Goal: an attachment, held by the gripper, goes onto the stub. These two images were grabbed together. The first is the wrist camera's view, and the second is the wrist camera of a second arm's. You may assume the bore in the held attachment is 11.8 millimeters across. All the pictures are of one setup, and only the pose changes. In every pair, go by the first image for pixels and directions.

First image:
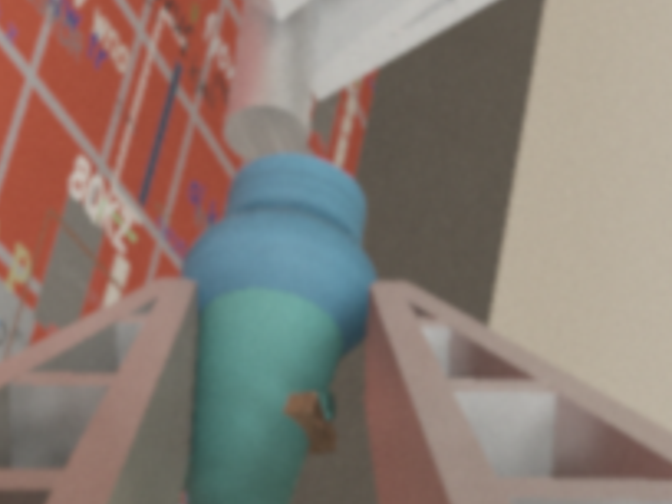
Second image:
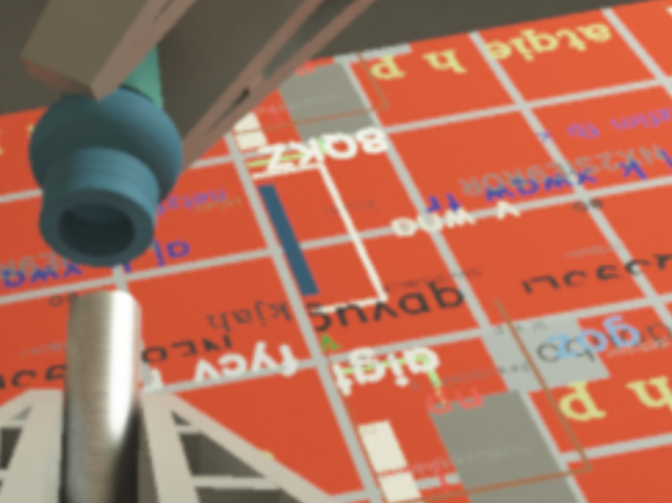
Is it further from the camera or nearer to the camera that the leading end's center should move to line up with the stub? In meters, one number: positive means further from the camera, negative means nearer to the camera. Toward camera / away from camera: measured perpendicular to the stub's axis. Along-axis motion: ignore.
0.0005
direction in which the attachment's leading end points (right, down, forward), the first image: [0.16, -0.77, 0.62]

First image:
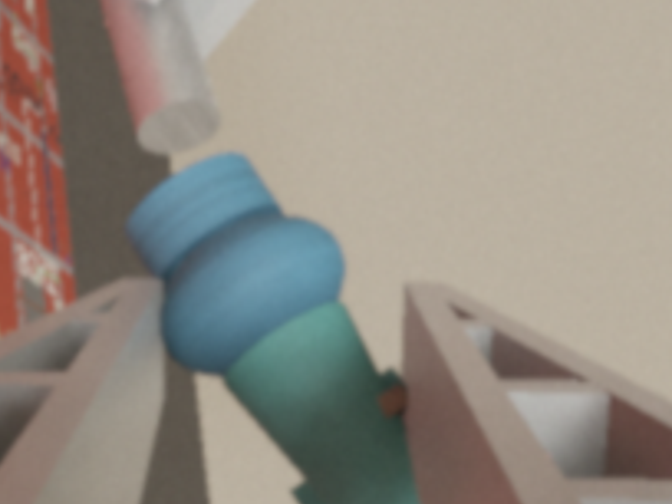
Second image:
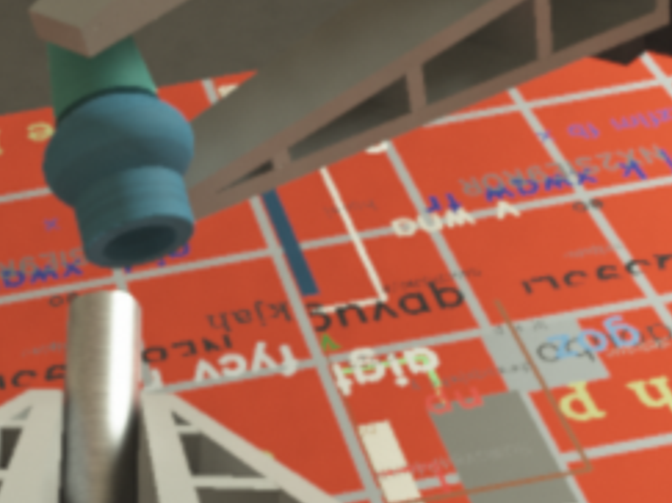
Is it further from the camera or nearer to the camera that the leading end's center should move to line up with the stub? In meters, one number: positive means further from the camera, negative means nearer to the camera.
0.0049
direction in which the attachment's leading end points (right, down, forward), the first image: [-0.53, -0.81, 0.24]

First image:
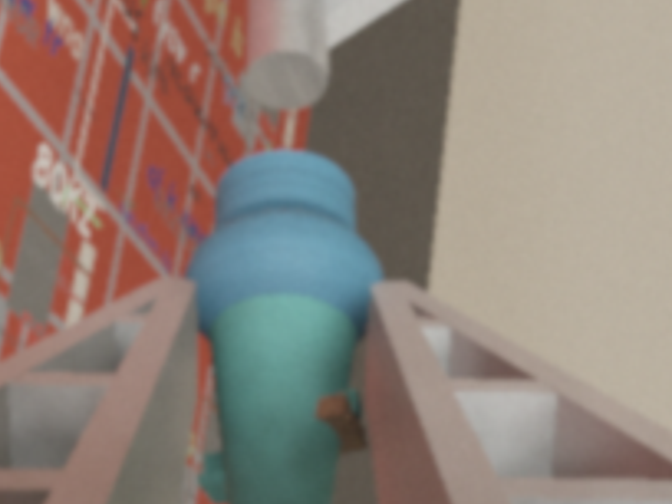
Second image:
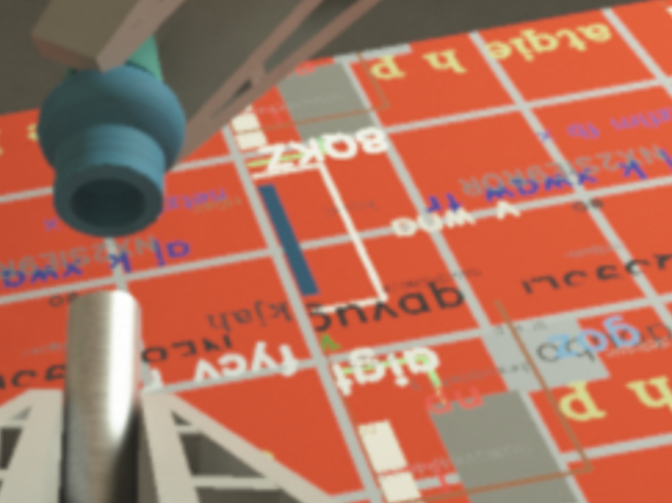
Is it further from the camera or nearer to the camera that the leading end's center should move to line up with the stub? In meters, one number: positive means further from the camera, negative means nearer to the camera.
0.0000
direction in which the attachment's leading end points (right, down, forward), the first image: [0.02, -0.81, 0.59]
